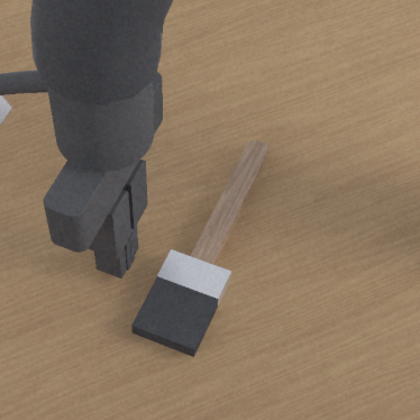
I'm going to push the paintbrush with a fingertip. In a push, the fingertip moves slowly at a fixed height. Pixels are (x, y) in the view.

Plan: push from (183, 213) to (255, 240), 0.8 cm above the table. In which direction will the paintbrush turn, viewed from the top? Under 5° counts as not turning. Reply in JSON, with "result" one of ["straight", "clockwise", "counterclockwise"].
{"result": "clockwise"}
